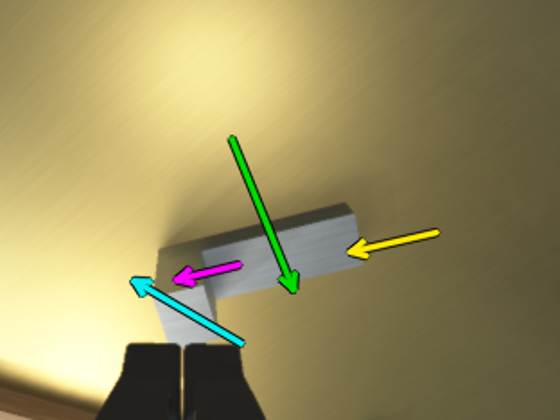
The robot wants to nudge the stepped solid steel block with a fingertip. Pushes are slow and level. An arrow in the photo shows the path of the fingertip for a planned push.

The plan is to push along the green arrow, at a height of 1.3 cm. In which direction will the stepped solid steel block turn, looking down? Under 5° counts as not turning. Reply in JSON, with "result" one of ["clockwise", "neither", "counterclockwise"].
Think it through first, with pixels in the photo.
The push goes from (231, 138) to (293, 289).
In the photo, it goes mostly down.
The center of mass is at (235, 270).
The push's line passes right of the center of mass.
Pushing down, right of the center of mass, turns it clockwise.
Answer: {"result": "clockwise"}
